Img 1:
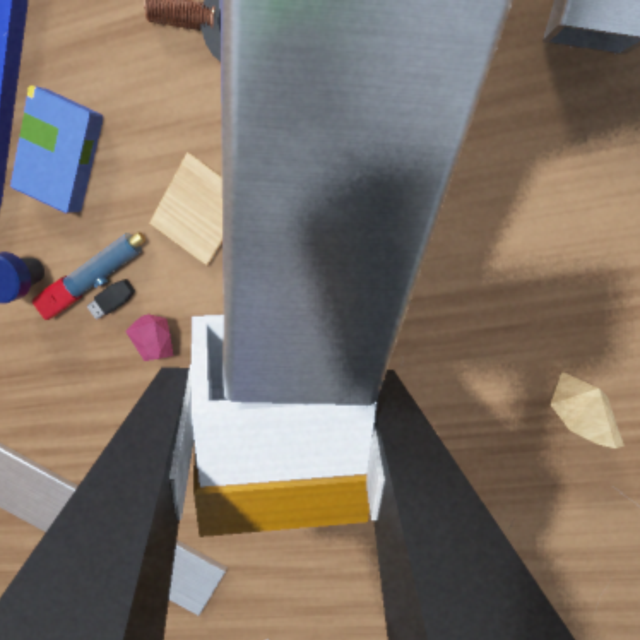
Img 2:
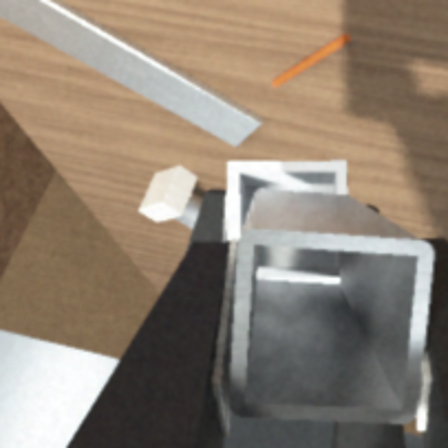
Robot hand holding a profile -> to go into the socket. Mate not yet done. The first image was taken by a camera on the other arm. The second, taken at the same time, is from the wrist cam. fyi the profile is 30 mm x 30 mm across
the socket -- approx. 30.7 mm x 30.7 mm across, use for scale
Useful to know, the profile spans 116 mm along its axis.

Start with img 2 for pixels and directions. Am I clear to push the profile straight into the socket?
Not yet. Tilt the profile's back end 2.6° to the left and 15.1° toward the top of the picture, pivoting on its leading end. Twist it 4.6° anticlockwise, as seen from its back end. Shift the profile 4.1 mm to the left and 7.8 mm toward the top of the picture. Then push it straight in.

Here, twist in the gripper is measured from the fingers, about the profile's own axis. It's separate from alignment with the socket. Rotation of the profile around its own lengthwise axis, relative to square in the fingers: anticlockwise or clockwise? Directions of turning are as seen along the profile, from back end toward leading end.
clockwise

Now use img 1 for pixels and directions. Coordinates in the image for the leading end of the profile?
(298, 345)

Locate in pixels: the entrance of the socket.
(275, 354)

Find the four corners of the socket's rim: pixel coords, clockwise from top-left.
(205, 322), (331, 316), (357, 391), (208, 401)

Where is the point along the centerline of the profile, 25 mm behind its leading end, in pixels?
(312, 248)

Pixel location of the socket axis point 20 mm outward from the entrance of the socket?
(275, 272)

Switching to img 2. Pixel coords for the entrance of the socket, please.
(288, 219)

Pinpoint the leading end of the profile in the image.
(301, 240)

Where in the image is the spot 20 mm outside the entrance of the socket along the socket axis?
(286, 207)

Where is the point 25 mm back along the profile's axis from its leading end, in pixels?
(304, 251)

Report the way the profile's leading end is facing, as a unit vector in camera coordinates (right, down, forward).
[-0.11, -0.19, 0.98]

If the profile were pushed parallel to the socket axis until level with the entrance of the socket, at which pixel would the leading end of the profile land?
(301, 243)

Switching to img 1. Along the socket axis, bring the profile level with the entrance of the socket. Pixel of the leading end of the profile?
(298, 374)

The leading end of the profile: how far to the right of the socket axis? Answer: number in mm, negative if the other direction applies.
4.9

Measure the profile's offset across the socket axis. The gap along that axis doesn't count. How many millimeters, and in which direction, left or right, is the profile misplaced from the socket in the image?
4.9 mm, right
